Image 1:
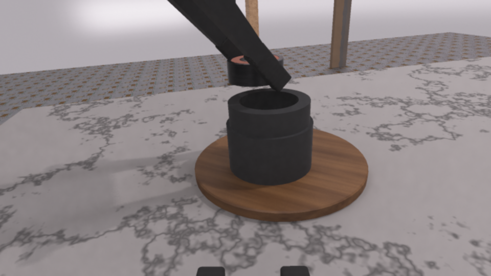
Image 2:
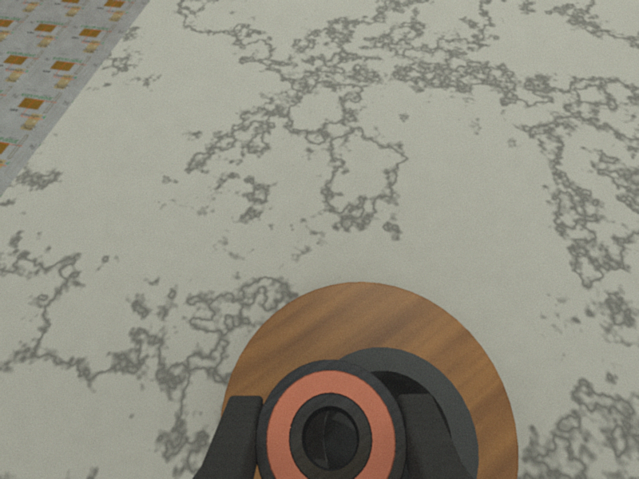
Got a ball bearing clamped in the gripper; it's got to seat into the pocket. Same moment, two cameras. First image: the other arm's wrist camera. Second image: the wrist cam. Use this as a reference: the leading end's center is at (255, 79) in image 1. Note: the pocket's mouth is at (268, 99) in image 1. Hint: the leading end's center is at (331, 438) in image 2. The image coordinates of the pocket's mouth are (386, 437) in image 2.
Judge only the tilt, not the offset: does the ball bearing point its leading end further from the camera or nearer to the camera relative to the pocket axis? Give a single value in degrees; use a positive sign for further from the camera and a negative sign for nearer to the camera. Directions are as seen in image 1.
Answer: 0.0

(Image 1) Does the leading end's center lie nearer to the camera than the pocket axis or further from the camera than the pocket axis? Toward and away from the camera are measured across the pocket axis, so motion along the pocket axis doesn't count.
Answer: further

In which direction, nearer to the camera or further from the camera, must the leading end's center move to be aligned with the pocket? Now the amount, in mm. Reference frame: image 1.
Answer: 13.0 mm nearer
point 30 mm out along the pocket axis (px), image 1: (267, 46)
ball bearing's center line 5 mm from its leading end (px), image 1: (255, 71)
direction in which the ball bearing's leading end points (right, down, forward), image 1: [0.06, 0.89, 0.44]
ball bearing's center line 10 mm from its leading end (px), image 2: (330, 437)
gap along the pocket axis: 9.0 mm
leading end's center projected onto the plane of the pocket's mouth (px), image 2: (331, 439)
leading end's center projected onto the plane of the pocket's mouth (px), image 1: (256, 93)
